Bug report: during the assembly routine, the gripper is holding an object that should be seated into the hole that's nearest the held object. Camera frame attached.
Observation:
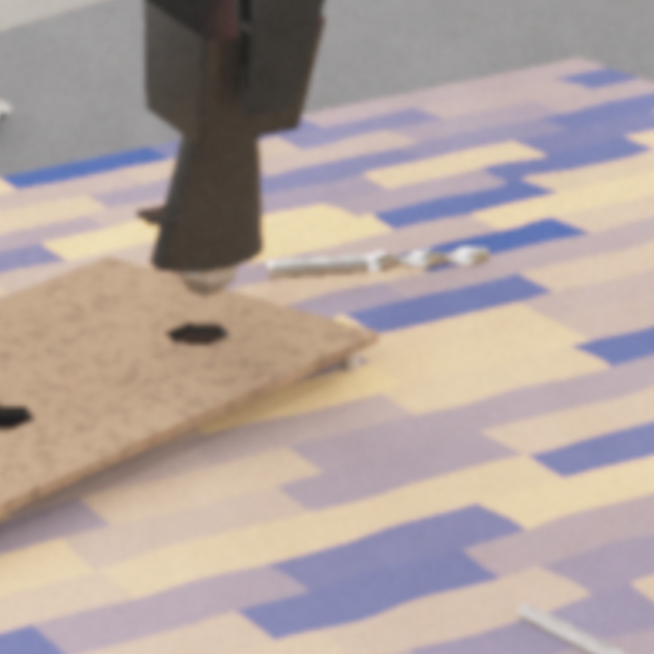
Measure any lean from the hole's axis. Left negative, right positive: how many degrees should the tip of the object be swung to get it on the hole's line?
6.5°
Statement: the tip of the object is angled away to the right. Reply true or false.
false
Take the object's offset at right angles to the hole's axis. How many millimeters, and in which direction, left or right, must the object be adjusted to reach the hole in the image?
1.8 mm, left
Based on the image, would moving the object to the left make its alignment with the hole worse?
No
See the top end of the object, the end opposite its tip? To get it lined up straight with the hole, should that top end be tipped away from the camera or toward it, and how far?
Away from the camera, 6.6 degrees.
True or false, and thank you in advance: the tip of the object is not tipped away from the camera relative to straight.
False
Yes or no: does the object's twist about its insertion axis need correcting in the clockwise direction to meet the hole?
No
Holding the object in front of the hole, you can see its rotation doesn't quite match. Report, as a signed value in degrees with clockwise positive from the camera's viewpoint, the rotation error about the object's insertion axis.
+15.2 degrees
